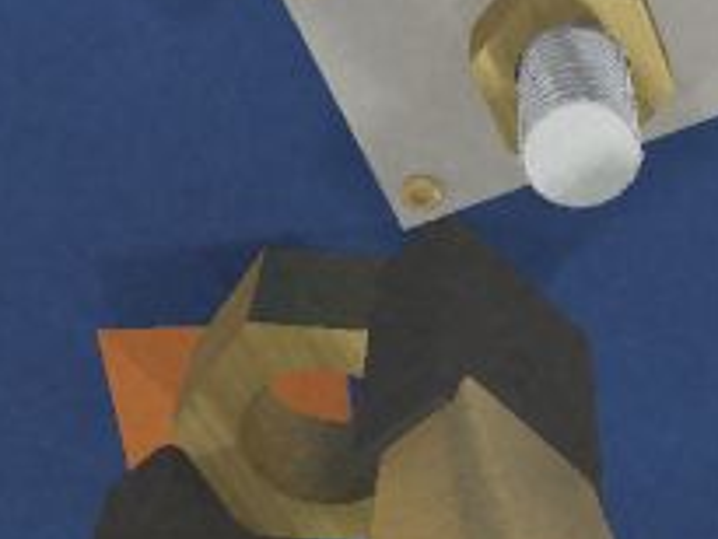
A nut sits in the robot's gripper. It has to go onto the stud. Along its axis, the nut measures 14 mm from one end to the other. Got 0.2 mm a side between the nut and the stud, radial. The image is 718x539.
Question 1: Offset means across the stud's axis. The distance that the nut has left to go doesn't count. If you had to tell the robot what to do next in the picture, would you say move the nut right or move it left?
I'd say move it right.
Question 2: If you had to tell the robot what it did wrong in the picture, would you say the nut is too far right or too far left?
I'd say it's too far left.
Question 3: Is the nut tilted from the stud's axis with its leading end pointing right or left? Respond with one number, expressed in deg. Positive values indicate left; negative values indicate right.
0
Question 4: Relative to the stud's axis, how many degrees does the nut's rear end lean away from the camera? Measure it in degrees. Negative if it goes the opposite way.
0
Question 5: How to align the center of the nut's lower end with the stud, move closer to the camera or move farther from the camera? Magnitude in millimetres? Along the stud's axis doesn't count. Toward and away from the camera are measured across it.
closer, 1 mm
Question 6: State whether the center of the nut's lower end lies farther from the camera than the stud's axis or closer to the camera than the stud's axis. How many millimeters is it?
farther, 1 mm
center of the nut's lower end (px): (337, 357)
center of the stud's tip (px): (580, 156)
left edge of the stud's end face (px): (524, 154)
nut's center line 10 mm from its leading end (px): (328, 416)
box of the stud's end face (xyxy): [524, 105, 637, 206]
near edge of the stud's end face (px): (584, 105)
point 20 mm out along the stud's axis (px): (588, 235)
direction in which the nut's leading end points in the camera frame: [-0.01, -0.56, 0.83]
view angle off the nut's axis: 35 degrees
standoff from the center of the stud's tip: 44 mm
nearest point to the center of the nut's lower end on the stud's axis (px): (600, 354)
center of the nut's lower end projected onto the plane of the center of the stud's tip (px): (368, 159)
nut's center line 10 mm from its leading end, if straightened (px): (328, 416)
